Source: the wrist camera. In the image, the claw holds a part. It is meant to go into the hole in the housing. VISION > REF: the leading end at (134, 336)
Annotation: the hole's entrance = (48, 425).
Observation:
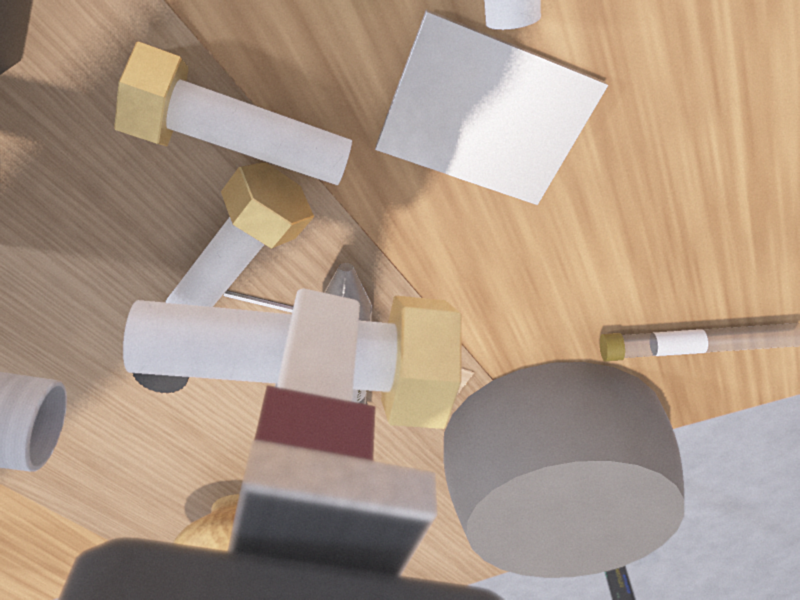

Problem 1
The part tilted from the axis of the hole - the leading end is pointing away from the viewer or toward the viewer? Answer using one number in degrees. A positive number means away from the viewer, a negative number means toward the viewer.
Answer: 1
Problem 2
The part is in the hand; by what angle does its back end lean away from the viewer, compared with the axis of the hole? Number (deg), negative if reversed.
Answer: -1
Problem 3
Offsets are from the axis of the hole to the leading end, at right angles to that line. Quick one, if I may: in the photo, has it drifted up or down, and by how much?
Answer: Up, 24.3 mm
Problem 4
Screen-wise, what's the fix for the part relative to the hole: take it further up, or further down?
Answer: Take it further down on the screen.
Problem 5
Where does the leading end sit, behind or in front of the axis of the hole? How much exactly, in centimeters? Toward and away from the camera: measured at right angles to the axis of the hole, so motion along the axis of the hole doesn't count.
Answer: 1.21 cm in front
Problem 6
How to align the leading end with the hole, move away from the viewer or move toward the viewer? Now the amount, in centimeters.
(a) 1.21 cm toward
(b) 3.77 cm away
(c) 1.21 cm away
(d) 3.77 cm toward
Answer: c
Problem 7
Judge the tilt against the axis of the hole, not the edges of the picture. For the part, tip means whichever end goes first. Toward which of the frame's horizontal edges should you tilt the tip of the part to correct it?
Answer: Toward the top edge
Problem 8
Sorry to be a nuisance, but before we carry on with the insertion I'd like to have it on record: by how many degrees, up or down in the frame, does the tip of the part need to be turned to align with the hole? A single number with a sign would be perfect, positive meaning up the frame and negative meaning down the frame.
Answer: +5°
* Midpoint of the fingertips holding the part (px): (318, 335)
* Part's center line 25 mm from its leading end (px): (240, 344)
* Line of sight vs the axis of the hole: 72 degrees
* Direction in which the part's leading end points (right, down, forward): [-0.98, -0.10, -0.15]
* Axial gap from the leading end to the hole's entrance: 1.77 cm
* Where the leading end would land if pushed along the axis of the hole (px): (56, 323)
